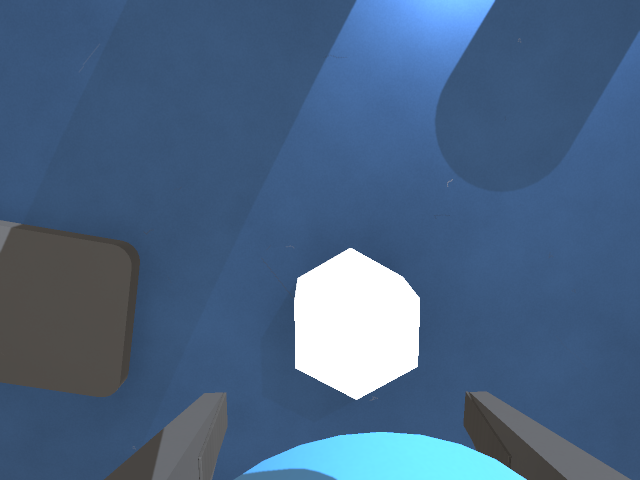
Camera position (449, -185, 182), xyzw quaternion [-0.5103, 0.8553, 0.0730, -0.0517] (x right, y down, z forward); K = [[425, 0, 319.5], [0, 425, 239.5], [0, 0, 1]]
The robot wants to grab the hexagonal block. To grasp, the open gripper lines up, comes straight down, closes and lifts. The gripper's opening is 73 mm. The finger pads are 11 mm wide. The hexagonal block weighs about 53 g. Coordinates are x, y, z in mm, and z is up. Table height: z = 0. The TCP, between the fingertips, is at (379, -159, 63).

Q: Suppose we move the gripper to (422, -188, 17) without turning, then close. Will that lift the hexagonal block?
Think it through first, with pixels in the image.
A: Open fingertips: (259, 222) and (445, 222)
Their height above the table: 17 mm
Way in: clear.
Between the pads: nothing. They close 8 mm to the side of it.
Answer: No
